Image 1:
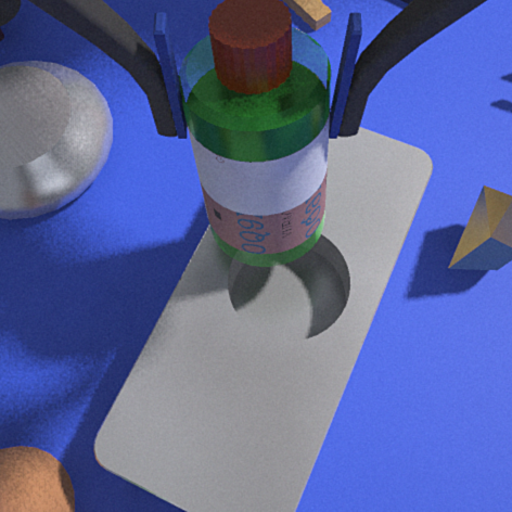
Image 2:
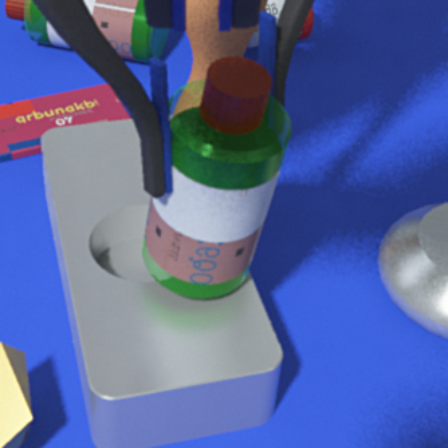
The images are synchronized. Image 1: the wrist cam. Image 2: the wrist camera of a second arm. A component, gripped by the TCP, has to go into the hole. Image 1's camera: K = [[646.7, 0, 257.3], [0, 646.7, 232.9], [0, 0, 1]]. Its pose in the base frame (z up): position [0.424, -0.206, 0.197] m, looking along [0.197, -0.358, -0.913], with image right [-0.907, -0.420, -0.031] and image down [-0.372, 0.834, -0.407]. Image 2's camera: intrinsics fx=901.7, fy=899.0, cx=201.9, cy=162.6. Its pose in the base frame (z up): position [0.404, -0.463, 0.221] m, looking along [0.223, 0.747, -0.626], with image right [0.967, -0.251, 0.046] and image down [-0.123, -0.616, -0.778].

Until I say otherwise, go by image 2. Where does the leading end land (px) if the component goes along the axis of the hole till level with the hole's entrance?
(194, 265)
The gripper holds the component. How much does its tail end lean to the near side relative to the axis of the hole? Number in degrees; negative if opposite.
5
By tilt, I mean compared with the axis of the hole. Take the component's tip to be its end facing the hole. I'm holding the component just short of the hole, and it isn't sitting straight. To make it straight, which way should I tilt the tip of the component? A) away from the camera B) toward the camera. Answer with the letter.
B
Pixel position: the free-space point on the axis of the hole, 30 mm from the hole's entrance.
(145, 167)
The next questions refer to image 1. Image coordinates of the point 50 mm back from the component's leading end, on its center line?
(256, 97)
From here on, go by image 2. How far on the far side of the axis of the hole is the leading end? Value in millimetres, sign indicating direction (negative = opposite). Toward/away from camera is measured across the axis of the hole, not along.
-9.9
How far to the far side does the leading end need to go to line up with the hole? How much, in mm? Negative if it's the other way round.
9.9
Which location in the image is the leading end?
(195, 258)
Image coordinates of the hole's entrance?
(144, 241)
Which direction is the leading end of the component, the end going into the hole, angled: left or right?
left
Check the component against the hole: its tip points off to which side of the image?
Left
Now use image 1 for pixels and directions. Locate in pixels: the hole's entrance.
(288, 281)
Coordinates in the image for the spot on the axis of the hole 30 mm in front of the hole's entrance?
(290, 238)
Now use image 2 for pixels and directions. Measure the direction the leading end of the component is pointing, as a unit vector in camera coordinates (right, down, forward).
[-0.16, 0.71, 0.69]
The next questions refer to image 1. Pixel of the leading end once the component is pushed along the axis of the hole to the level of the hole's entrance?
(267, 224)
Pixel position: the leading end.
(267, 220)
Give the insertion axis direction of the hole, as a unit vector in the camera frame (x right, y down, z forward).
[0.03, 0.41, 0.91]
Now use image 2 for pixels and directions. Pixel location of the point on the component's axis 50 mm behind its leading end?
(224, 138)
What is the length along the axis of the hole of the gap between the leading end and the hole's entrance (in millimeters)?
2.9 mm
